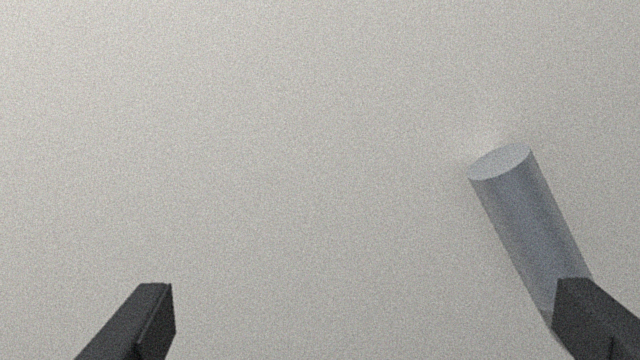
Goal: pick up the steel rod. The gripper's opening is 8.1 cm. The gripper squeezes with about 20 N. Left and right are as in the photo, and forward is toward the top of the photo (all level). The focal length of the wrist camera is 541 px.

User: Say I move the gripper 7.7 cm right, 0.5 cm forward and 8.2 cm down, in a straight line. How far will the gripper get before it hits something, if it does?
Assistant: All the way
